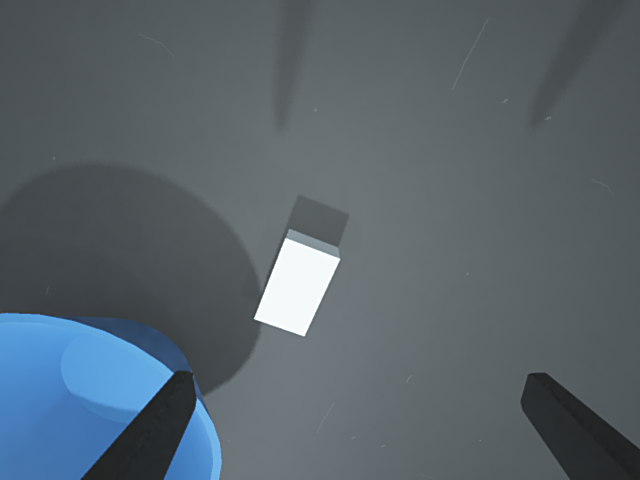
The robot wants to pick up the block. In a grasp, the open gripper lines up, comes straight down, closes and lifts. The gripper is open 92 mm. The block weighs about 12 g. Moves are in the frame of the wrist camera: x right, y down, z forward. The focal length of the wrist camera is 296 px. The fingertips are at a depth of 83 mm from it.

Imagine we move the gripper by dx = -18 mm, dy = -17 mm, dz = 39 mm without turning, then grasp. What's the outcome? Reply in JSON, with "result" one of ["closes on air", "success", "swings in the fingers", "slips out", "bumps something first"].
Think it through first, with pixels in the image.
Open fingertips: [190, 299] and [414, 299]
Their height above the table: 21 mm
Way in: clear.
Between the pads: nothing. They close 7 mm short of it.
Answer: {"result": "closes on air"}

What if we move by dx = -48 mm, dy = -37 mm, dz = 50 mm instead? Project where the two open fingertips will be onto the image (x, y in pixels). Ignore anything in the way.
[134, 248] and [338, 249]

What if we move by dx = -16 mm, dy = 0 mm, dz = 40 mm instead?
[195, 339] and [417, 340]

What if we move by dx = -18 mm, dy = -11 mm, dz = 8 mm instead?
[145, 338] and [446, 339]

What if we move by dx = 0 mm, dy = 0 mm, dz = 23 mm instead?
[221, 355] and [479, 356]
